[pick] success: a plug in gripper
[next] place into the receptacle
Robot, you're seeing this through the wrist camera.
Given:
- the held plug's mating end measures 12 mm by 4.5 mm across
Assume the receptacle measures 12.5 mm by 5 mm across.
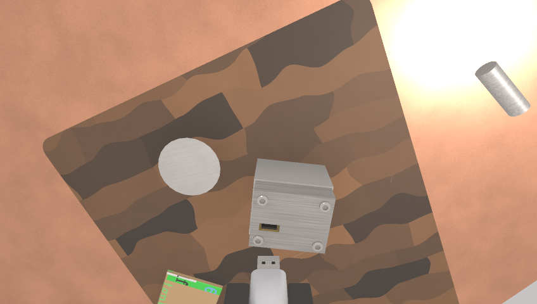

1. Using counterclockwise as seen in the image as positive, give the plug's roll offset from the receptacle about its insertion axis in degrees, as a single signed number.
6
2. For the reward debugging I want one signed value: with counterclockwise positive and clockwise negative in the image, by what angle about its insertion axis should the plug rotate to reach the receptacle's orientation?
-6°
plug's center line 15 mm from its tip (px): [268, 279]
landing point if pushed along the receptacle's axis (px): [269, 239]
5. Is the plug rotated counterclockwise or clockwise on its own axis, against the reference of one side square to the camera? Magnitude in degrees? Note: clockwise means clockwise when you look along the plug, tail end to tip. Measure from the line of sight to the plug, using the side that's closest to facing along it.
0°
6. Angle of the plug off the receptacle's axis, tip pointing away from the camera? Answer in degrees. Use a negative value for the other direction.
-2
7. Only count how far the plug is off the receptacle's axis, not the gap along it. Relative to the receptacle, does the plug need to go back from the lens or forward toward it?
Forward toward the lens, 8.2 mm.
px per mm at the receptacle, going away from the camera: 1.4
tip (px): [268, 258]
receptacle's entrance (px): [269, 227]
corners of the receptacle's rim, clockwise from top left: [259, 223], [280, 225], [279, 232], [258, 230]
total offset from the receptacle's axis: 8.2 mm
